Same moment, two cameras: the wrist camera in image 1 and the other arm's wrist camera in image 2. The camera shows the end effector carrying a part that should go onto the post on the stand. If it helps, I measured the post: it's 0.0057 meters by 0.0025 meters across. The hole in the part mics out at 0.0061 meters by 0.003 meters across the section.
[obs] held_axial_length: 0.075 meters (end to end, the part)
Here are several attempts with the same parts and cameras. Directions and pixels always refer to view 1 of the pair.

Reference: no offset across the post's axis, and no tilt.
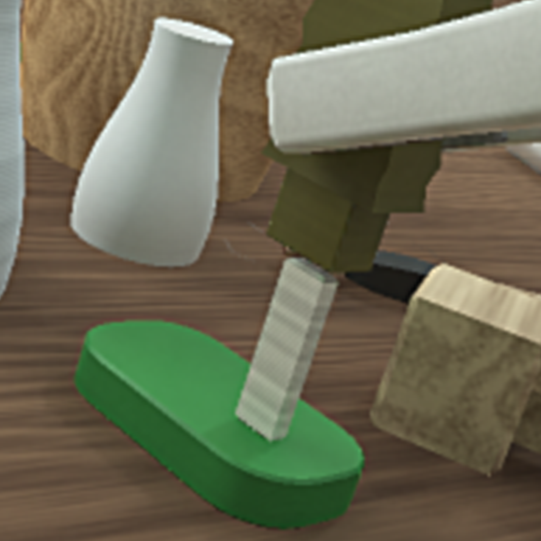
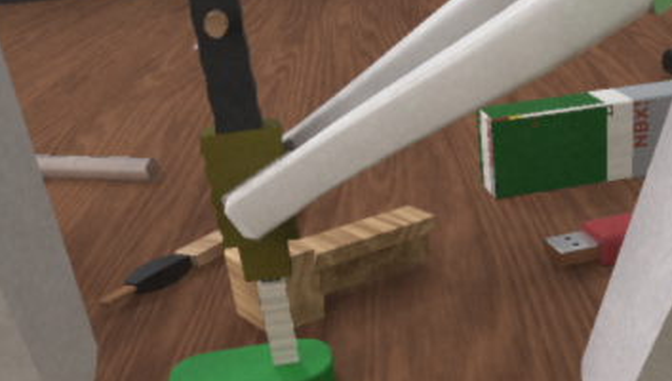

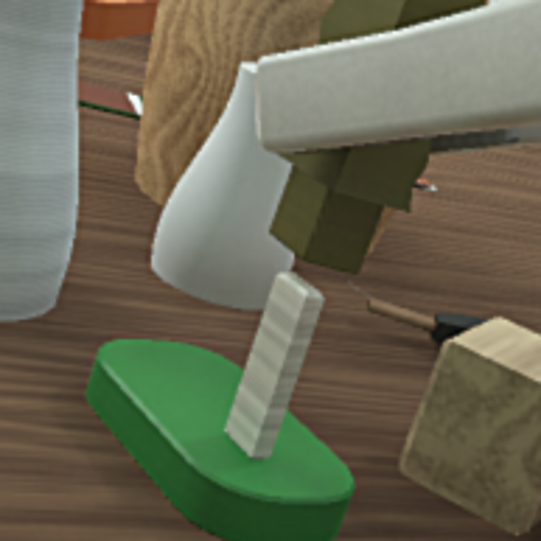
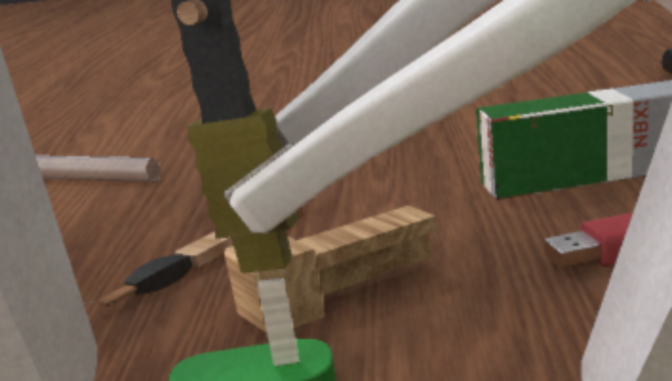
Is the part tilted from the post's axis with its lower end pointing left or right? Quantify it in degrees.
1° left
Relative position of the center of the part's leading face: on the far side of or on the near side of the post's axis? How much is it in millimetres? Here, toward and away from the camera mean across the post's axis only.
0 mm
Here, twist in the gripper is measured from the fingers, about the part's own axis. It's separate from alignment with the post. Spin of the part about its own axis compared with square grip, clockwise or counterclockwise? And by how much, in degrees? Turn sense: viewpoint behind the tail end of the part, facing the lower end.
25° clockwise
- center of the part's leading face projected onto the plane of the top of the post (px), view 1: [302, 282]
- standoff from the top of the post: 3 mm

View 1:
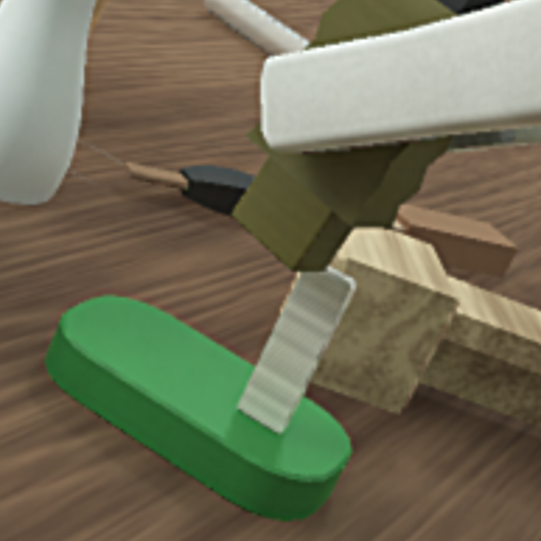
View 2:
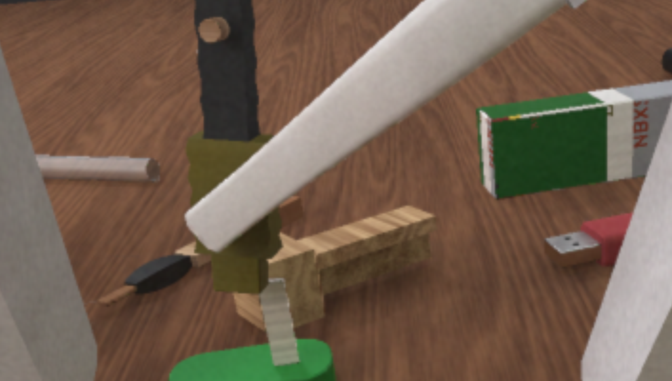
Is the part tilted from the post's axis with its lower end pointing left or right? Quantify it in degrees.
8° left
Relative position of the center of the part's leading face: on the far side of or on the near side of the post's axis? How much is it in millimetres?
3 mm to the near side
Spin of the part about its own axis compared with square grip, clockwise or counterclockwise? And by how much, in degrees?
6° counterclockwise
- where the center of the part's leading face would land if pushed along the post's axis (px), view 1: [273, 251]
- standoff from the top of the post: 1 mm

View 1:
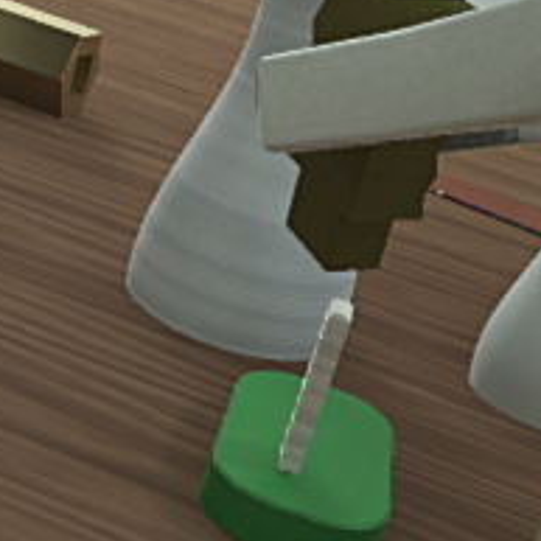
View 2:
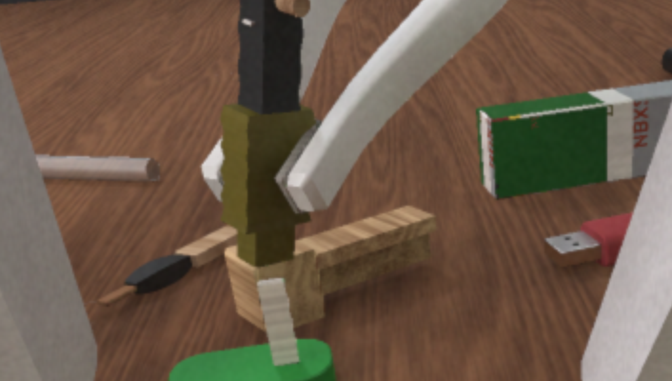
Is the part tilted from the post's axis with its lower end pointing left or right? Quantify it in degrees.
2° right
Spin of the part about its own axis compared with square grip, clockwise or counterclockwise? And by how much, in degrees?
16° clockwise
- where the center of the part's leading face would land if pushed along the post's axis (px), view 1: [313, 298]
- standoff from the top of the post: 6 mm

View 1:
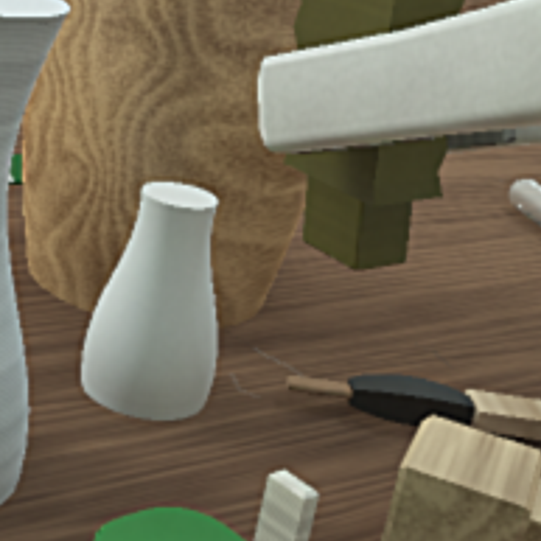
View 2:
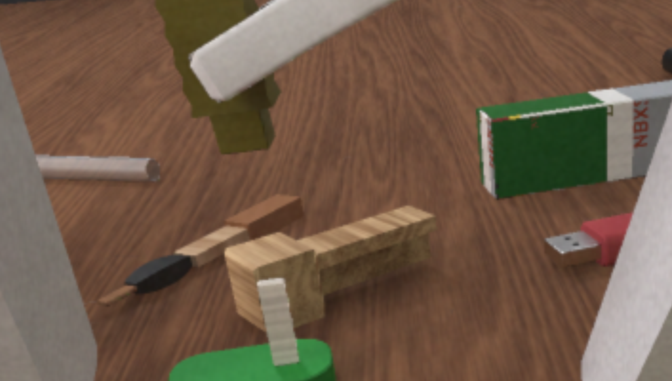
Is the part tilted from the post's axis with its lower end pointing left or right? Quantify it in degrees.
7° right
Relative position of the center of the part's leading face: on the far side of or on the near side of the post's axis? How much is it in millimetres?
1 mm to the near side
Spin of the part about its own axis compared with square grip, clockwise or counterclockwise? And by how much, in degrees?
13° clockwise
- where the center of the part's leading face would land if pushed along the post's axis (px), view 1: [298, 486]
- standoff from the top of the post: 29 mm
